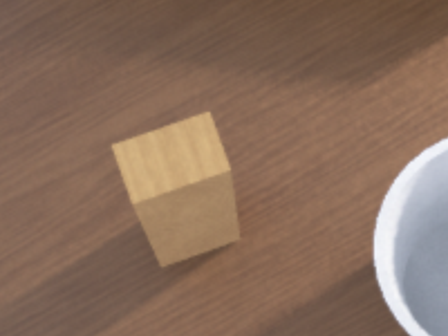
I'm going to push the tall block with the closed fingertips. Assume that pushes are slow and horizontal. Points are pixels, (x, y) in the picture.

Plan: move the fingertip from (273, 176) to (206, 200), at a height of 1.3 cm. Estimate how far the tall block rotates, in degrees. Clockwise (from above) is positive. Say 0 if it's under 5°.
-23

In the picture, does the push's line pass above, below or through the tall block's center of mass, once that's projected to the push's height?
Above it

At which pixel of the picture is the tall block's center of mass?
(182, 197)

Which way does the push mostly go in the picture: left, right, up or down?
left
